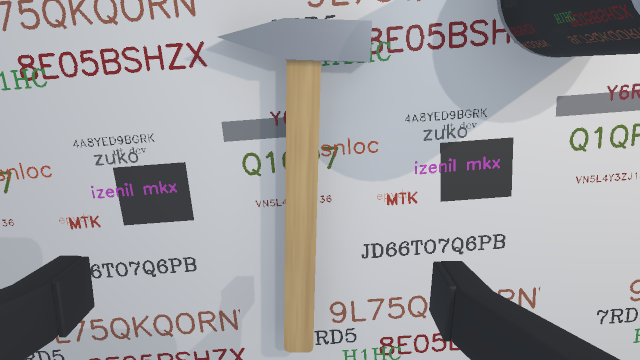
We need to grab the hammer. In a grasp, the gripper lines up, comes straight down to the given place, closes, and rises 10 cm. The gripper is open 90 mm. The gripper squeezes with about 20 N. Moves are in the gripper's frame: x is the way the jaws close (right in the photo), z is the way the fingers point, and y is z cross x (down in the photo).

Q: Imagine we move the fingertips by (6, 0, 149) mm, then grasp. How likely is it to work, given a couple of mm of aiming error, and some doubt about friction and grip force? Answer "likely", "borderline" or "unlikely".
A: likely

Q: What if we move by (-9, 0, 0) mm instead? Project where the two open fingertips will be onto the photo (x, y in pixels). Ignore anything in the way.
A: (59, 280) and (398, 285)

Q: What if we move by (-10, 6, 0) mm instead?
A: (58, 300) and (393, 304)

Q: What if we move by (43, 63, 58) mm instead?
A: (274, 352) and (483, 354)
